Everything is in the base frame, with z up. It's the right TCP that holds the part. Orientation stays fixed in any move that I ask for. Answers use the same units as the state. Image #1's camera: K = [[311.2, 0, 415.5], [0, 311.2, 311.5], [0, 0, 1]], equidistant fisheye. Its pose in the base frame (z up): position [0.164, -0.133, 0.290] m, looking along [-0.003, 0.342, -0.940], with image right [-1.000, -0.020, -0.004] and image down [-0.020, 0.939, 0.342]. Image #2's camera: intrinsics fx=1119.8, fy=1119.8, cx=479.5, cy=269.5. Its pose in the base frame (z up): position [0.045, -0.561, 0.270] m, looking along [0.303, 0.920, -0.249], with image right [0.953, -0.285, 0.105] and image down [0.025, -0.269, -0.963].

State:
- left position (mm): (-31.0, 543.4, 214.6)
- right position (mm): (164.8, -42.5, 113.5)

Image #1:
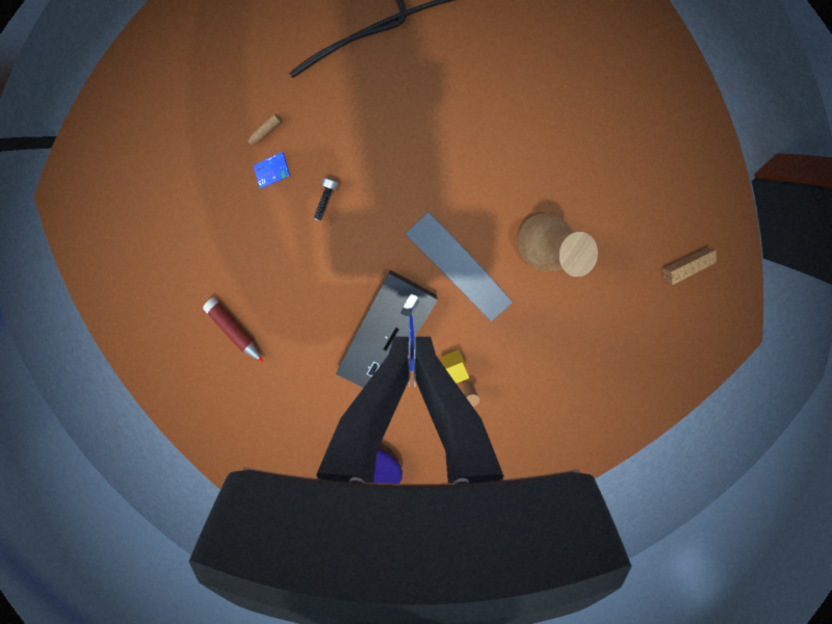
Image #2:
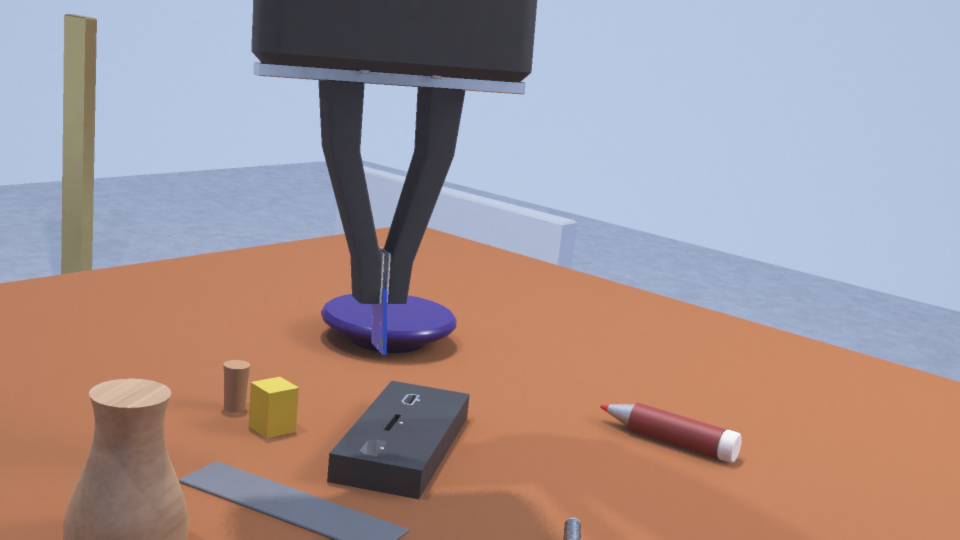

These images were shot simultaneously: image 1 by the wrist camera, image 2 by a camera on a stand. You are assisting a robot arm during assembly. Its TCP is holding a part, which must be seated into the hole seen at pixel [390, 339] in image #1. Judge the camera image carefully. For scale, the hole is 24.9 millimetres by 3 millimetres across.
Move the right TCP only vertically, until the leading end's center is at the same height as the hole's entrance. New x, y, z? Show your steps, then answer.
Now at (164.8, -42.5, 113.5)
Move by (0.0, 0.0, -52.9)
x: 164.8 + 0.0 = 164.8
y: -42.5 + 0.0 = -42.5
z: 113.5 - 52.9 = 60.6
Answer: (164.8, -42.5, 60.6)

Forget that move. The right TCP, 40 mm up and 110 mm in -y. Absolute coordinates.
(164.8, -152.5, 153.5)
